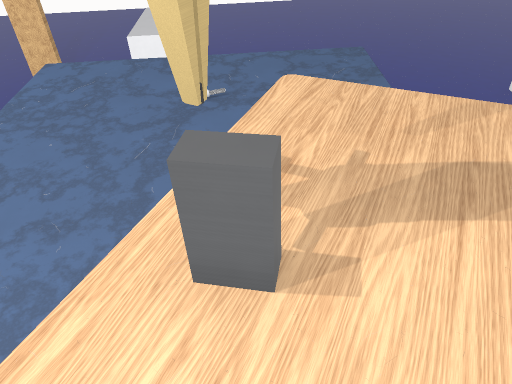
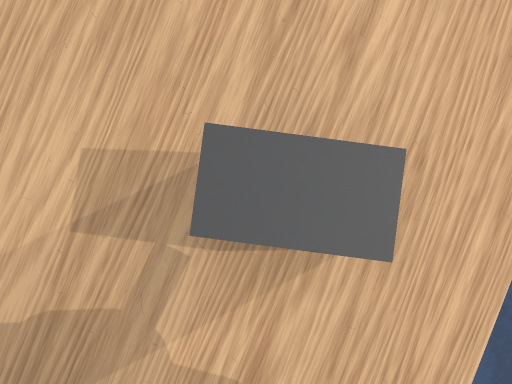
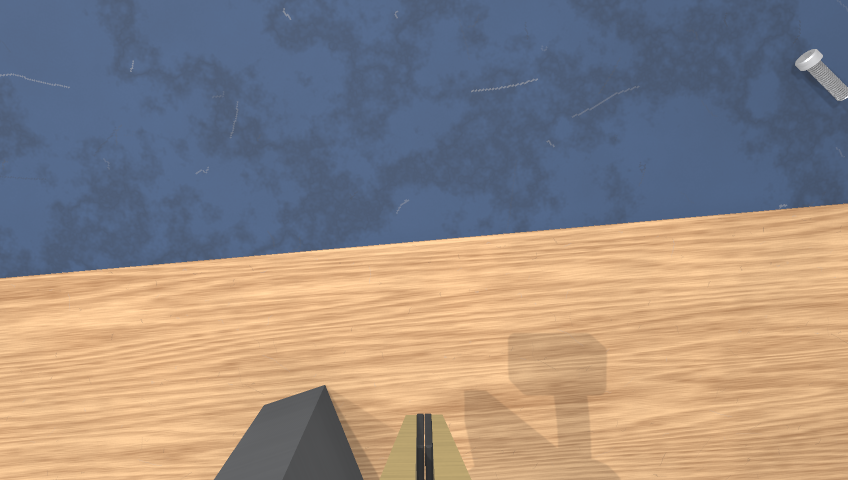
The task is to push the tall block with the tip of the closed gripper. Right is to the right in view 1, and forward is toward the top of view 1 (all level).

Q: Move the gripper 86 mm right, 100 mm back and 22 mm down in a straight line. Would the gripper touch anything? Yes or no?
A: Yes
